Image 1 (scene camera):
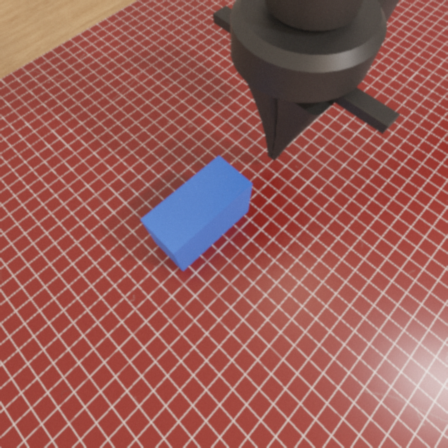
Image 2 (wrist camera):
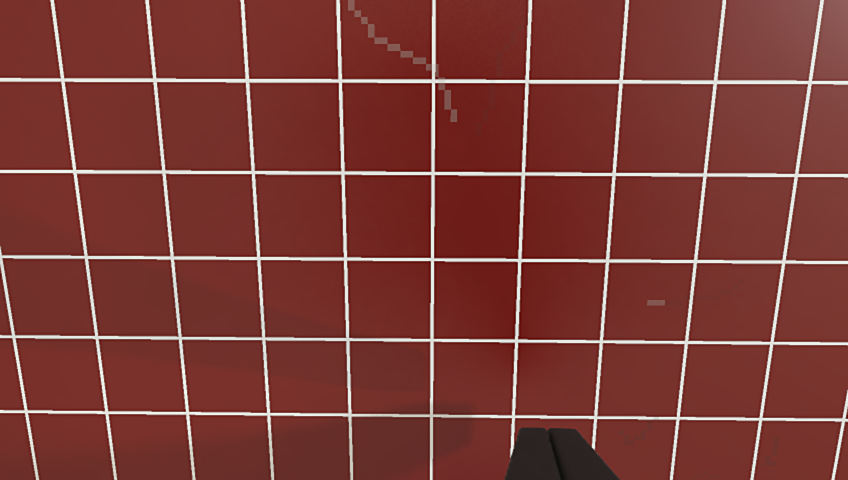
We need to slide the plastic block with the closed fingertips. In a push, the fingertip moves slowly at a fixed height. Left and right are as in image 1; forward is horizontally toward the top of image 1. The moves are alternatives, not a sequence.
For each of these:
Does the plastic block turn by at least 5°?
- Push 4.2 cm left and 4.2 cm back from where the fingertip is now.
No
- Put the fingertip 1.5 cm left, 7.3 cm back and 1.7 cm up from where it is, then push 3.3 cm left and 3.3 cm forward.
Yes
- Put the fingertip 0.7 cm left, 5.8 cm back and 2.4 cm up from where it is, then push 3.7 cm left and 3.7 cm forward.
Yes
